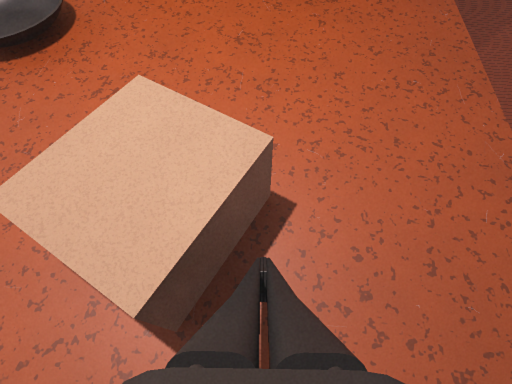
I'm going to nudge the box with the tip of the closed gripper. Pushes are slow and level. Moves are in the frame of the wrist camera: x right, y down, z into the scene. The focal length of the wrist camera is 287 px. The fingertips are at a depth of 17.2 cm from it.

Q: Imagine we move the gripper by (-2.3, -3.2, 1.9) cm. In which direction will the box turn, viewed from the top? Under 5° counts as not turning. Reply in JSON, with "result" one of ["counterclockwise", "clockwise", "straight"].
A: {"result": "counterclockwise"}

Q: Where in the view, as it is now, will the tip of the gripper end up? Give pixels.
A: (228, 214)

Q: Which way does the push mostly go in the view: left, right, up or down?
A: up

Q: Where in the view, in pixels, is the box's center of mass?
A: (156, 197)

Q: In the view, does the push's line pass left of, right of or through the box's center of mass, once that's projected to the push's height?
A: Right of it
